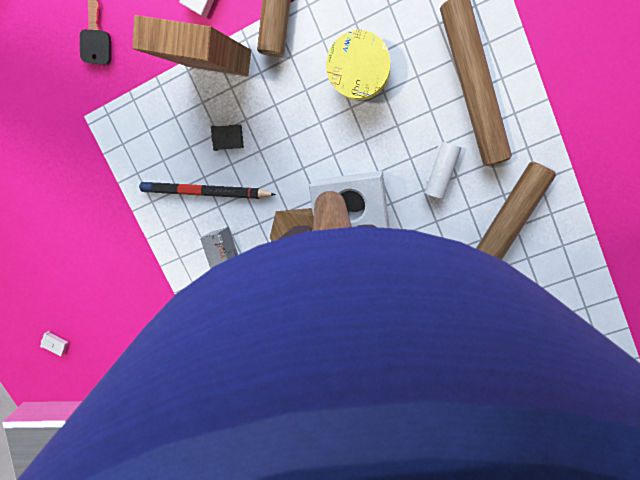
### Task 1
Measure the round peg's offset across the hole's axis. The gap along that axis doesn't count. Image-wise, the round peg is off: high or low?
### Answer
High
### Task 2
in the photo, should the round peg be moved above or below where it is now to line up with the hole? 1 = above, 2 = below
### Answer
2
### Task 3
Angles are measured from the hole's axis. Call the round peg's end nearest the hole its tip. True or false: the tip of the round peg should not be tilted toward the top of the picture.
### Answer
True
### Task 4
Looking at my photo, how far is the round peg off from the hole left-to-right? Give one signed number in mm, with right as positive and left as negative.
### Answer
-10.4 mm
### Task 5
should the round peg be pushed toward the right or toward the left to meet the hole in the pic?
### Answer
toward the right
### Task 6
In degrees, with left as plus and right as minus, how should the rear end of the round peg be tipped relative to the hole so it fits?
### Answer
+9°
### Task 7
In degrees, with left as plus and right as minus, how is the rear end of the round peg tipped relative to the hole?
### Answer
-9°
